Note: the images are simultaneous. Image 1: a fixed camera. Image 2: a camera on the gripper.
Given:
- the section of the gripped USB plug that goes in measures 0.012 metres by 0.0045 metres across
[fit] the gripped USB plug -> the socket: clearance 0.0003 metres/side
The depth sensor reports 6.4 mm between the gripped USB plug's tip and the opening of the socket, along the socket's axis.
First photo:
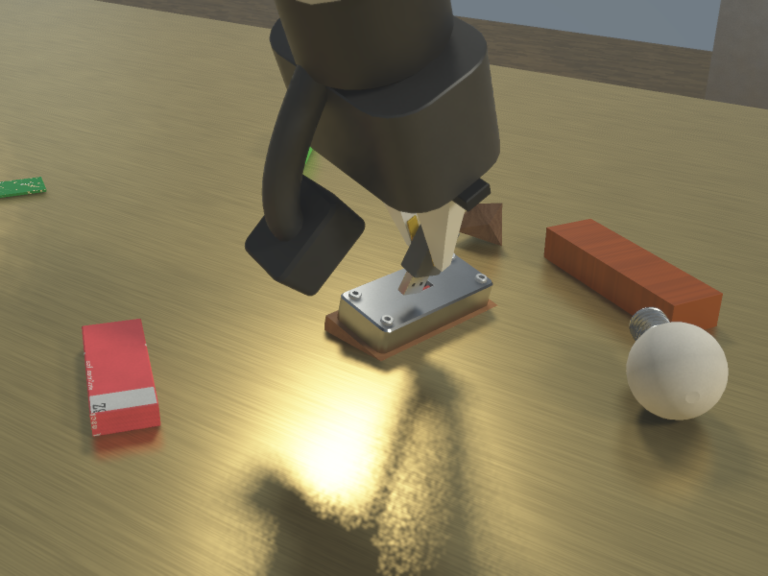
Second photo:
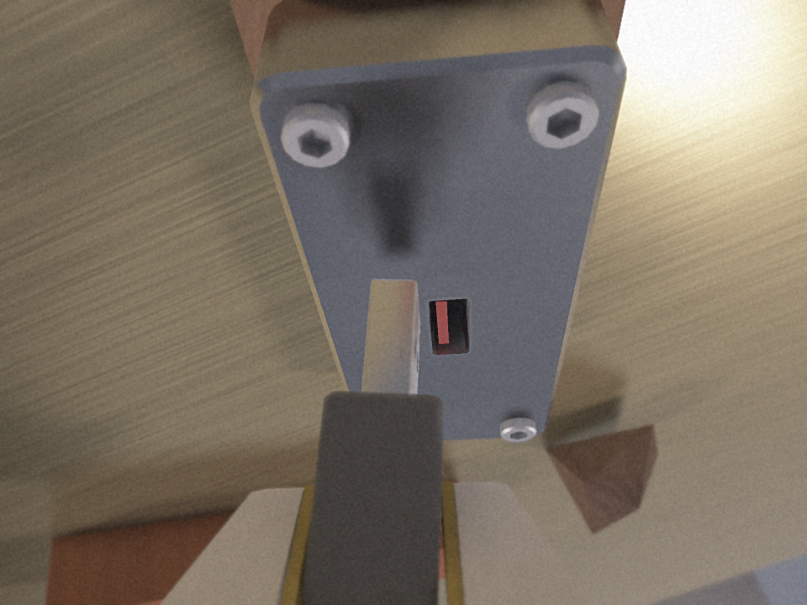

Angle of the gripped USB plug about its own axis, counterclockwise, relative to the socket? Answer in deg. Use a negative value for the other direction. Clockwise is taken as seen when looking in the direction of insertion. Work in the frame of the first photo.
-2
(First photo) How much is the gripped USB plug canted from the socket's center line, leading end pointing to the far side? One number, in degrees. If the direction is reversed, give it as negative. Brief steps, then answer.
If it were straight, the gripped USB plug would be seen about 55° from end-on
It's seen about 63° from end-on
Its back end leans 63 - 55 = 8° to the far side, so its leading end points to the near side
Answer: -8
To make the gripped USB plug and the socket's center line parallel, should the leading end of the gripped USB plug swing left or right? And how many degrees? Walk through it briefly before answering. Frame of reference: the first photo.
Leading end at (409, 291)
20 mm back along its center line: (427, 255)
If it were straight, that would be at (417, 255)
The difference has a component of 9.5 px right
At about 2.26 px/mm, that's 9.5 / 2.26 = 4.2 mm
Its back end leans asin(4.2 / 20) = 12° that way, so its leading end points left
Answer: Right, 12°
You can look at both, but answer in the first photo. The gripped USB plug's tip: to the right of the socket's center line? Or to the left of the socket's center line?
Left
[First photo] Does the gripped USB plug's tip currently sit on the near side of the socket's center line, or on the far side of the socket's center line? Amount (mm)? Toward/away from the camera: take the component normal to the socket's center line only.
Near side, 15.1 mm
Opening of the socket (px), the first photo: (421, 286)
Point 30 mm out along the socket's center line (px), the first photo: (433, 233)
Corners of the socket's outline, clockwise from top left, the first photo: (407, 287), (426, 279), (434, 285), (415, 293)
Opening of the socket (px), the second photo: (449, 328)
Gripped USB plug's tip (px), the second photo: (397, 302)
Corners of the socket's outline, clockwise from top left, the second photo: (427, 300), (469, 298), (469, 352), (432, 354)
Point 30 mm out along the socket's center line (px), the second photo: (467, 573)
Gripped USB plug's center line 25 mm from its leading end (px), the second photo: (381, 558)
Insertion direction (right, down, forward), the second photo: [-0.01, -0.80, 0.60]
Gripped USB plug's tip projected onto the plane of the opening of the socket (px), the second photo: (397, 256)
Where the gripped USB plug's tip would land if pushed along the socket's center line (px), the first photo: (406, 302)
